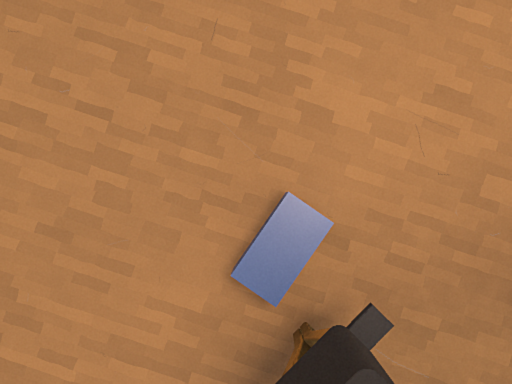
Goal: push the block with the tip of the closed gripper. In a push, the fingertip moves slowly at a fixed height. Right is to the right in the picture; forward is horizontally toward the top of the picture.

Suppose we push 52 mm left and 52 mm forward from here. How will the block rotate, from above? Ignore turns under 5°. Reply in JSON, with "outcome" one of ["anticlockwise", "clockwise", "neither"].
{"outcome": "clockwise"}
